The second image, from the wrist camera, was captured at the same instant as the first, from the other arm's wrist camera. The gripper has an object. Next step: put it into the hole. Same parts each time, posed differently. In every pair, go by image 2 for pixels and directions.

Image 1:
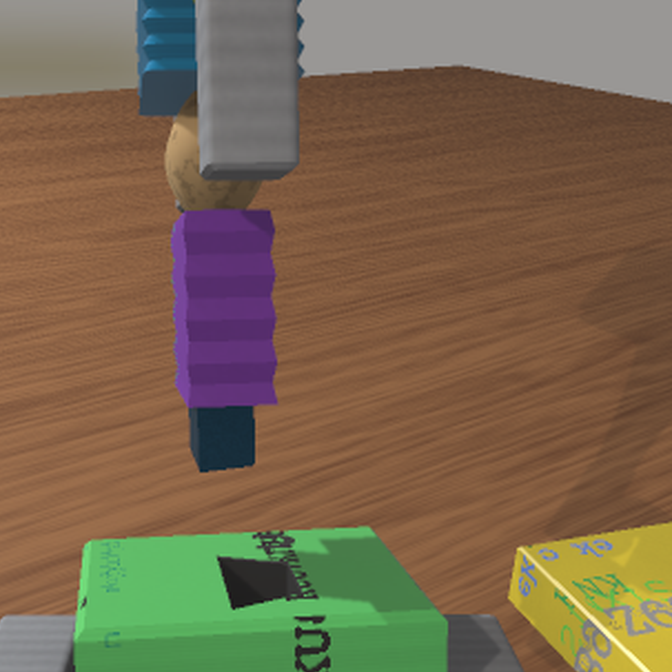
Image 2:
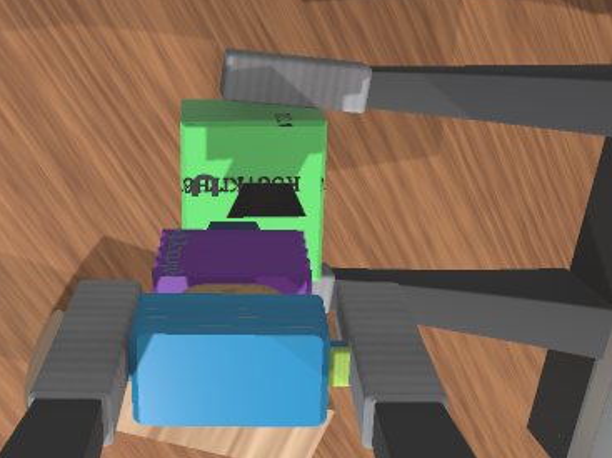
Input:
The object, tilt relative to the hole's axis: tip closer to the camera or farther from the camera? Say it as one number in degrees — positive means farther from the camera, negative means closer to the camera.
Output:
+0.8
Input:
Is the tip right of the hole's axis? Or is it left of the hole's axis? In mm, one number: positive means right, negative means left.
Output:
-7.7
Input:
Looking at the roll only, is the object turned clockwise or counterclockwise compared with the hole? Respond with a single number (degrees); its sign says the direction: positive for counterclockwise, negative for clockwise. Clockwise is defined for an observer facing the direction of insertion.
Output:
0.0
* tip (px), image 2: [233, 235]
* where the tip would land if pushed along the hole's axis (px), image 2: [230, 214]

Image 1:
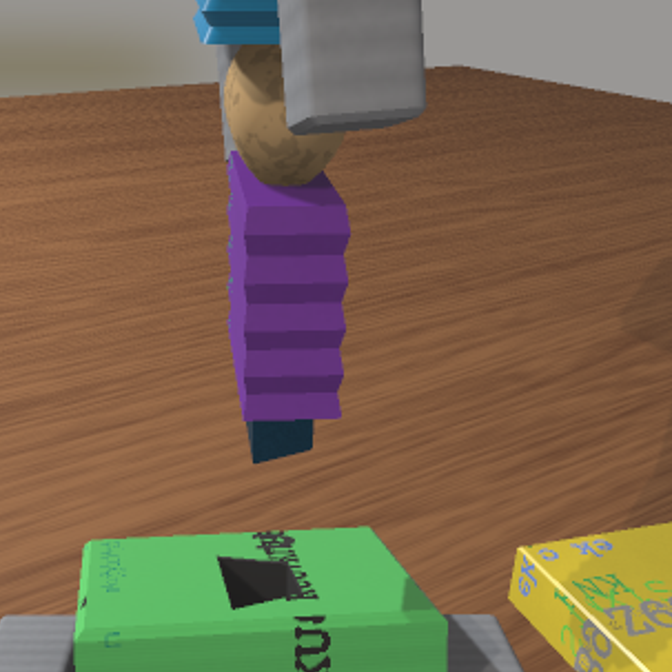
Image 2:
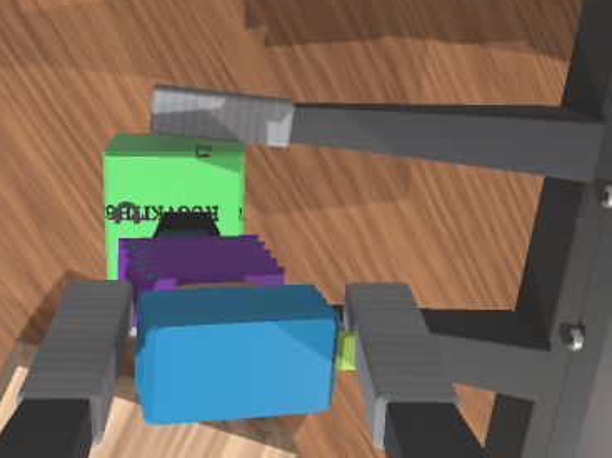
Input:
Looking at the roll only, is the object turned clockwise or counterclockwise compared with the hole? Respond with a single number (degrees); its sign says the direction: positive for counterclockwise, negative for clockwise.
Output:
-2.9
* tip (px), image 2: [182, 245]
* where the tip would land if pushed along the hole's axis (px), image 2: [187, 220]

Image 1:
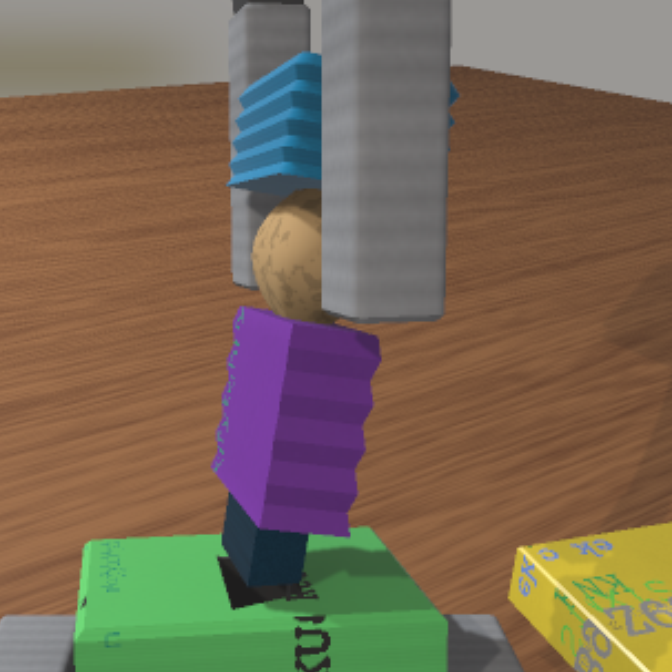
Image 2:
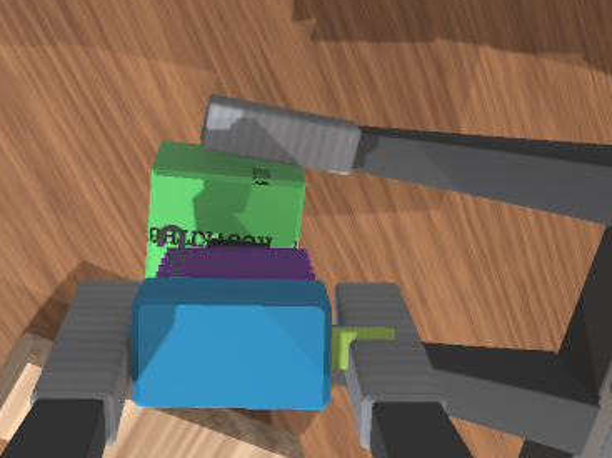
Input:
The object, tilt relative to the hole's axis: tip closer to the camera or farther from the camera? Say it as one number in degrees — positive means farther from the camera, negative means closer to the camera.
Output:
+10.0
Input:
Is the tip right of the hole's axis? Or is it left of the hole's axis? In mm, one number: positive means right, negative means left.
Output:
+0.3
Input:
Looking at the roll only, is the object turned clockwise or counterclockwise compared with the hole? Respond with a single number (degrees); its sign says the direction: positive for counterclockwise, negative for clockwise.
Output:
+4.9
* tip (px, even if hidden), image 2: [237, 260]
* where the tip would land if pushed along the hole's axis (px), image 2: [237, 257]

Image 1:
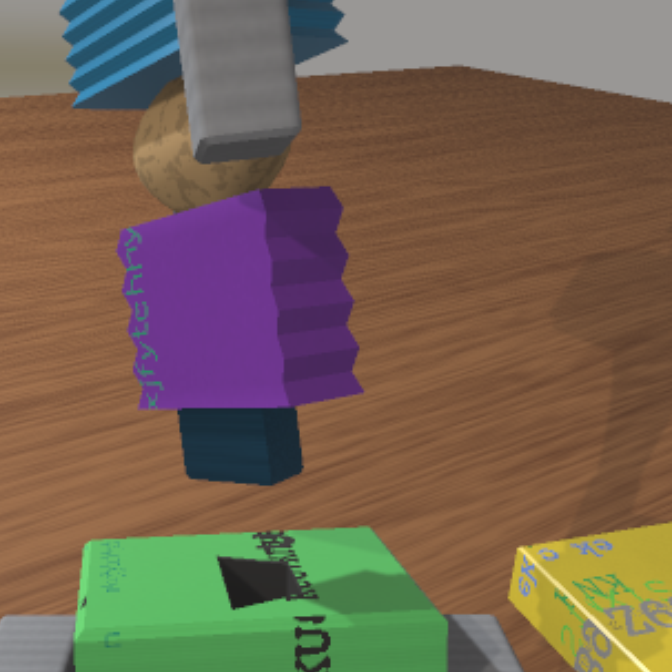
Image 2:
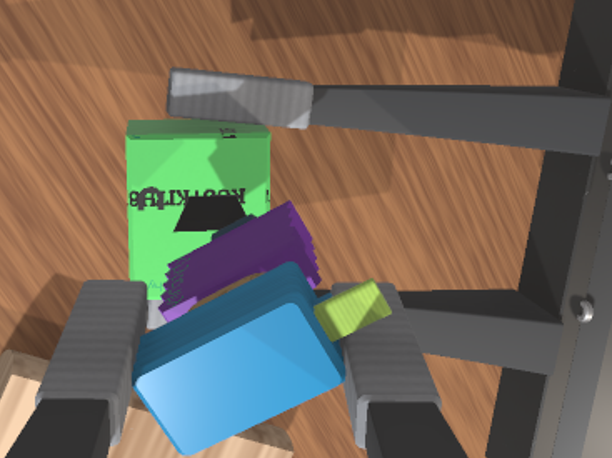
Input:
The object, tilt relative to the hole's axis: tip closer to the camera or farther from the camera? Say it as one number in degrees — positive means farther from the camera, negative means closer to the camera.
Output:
-3.6
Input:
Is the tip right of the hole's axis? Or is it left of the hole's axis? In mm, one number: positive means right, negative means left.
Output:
+3.6
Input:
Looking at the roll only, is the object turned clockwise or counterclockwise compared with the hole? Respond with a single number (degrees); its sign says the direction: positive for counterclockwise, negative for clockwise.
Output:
+29.9
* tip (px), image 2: [239, 235]
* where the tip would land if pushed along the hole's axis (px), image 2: [233, 218]

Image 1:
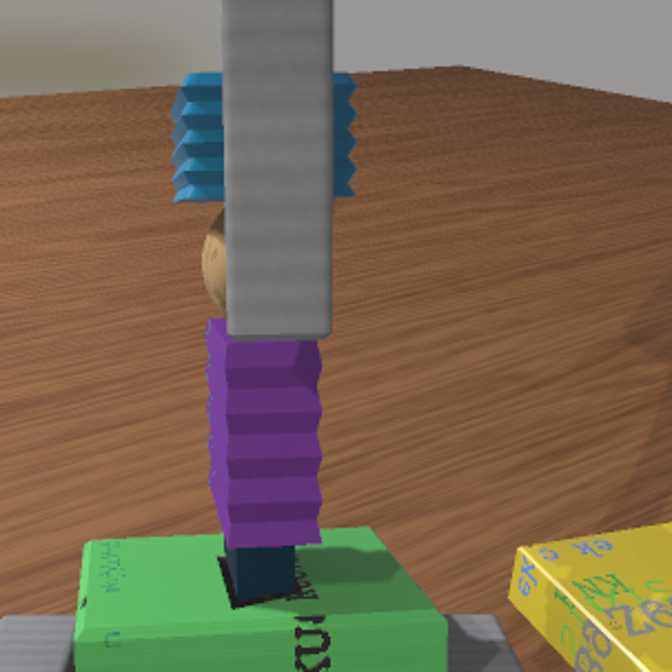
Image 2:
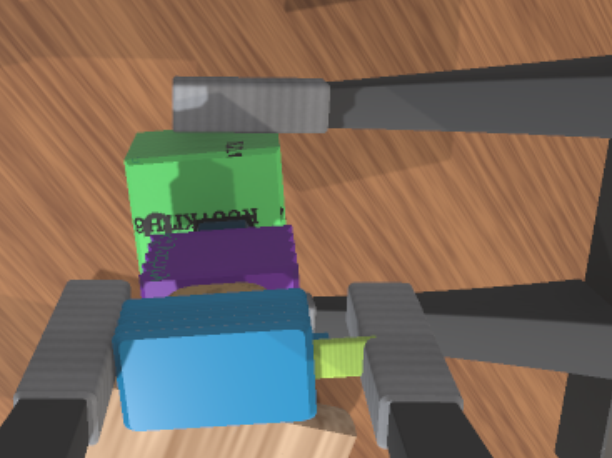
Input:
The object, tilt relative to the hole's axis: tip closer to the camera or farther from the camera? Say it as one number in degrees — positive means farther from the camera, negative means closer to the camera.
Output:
0.0
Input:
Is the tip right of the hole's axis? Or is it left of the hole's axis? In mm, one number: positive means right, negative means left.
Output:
-0.2
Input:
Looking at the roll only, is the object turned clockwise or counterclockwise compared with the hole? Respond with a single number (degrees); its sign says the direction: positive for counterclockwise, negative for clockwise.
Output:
-0.7
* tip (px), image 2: [223, 235]
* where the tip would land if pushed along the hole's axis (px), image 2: [223, 235]
